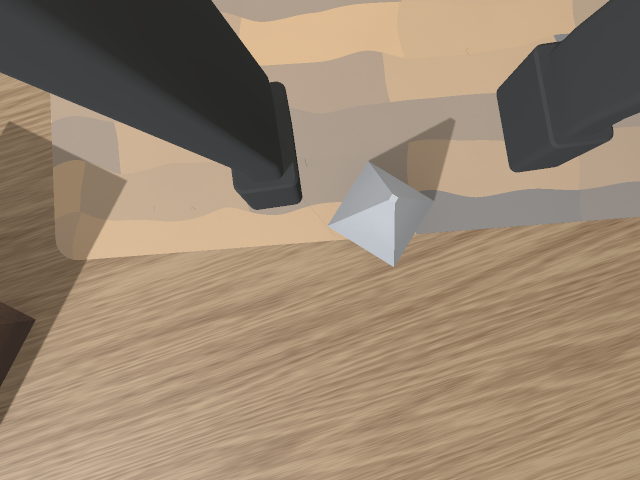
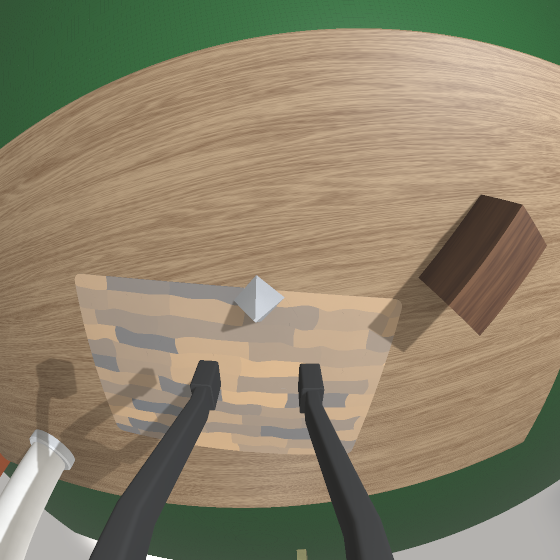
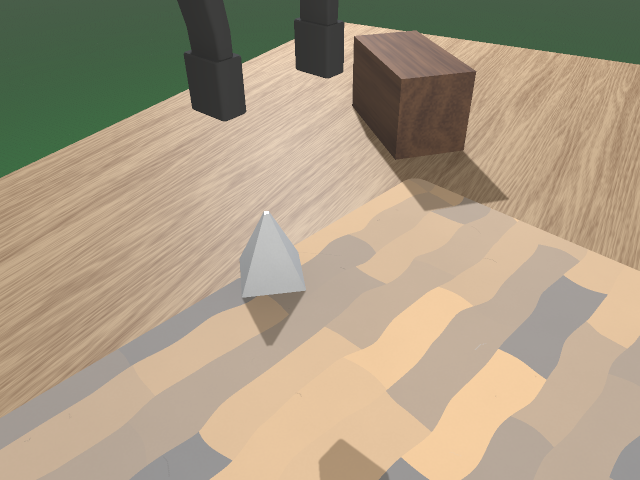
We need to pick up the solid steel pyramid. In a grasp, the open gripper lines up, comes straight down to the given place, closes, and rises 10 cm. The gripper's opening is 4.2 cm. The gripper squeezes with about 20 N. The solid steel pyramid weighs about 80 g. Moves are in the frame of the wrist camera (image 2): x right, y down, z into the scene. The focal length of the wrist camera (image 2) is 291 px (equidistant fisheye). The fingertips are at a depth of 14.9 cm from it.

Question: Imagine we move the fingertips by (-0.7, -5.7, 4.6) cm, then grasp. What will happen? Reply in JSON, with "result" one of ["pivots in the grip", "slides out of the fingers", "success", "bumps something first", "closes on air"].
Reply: {"result": "closes on air"}
